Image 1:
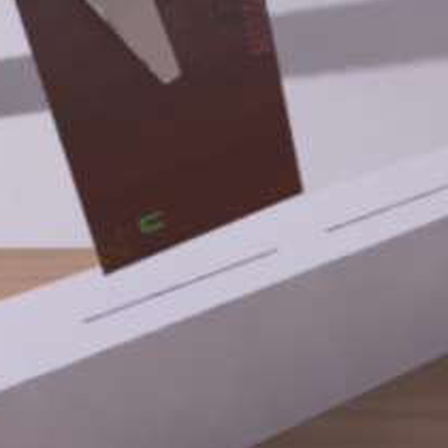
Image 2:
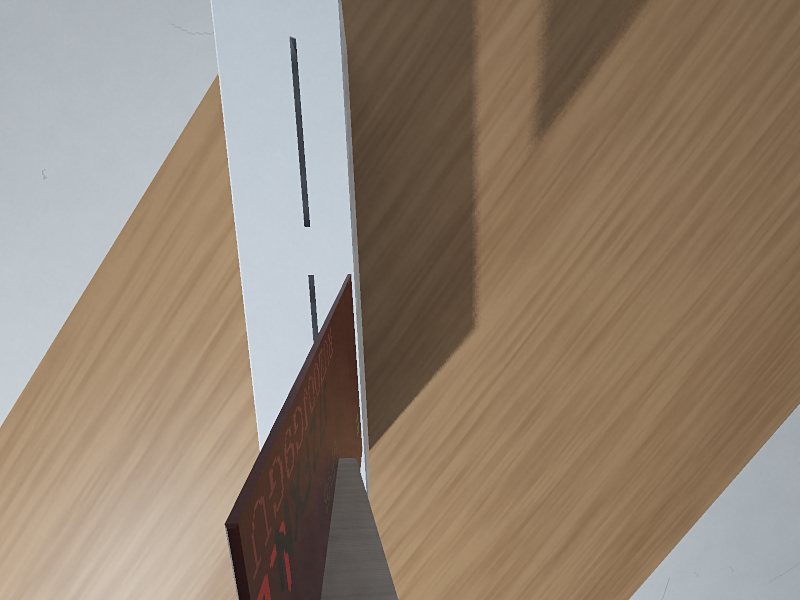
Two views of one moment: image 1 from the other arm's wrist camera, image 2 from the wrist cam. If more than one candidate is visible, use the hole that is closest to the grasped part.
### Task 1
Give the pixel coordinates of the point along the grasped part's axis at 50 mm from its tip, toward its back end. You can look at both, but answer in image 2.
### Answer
(332, 489)
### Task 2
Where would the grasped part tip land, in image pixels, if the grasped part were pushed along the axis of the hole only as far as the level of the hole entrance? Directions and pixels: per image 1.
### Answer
(219, 303)
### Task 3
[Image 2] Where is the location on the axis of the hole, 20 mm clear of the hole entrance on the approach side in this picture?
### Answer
(309, 377)
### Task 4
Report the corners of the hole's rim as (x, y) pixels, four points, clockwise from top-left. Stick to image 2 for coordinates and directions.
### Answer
(308, 276), (314, 276), (325, 429), (320, 429)
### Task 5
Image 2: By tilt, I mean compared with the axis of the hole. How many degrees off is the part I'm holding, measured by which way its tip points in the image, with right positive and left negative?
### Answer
2°
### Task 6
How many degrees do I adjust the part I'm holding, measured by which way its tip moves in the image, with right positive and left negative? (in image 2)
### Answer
-2°
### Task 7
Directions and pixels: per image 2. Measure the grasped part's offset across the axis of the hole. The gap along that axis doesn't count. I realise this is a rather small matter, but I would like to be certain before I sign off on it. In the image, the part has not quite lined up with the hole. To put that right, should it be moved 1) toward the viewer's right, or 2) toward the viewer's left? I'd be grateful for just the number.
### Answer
2
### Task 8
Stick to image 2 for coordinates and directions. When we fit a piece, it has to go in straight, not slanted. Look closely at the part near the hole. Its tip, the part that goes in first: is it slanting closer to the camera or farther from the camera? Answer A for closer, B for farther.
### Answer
A
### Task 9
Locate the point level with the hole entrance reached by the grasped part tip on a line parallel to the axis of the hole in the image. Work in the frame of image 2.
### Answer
(357, 344)
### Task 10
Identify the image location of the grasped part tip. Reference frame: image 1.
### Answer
(209, 232)
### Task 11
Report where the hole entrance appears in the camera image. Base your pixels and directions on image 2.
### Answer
(317, 355)
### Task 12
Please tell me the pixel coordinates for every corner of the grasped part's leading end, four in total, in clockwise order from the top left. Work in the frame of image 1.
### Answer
(108, 273), (298, 194), (300, 195), (110, 275)
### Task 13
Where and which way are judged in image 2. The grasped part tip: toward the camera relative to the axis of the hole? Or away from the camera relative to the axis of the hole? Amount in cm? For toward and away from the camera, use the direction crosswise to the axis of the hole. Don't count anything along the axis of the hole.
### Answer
toward, 0.7 cm
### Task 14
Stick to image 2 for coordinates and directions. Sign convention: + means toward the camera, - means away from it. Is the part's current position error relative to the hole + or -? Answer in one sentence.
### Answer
The error is +.
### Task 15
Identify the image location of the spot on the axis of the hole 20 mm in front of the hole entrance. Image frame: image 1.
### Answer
(175, 220)
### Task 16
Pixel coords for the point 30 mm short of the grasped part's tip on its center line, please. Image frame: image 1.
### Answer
(181, 126)
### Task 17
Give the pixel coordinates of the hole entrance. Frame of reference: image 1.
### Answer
(186, 283)
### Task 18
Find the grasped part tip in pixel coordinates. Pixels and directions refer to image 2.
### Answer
(355, 366)
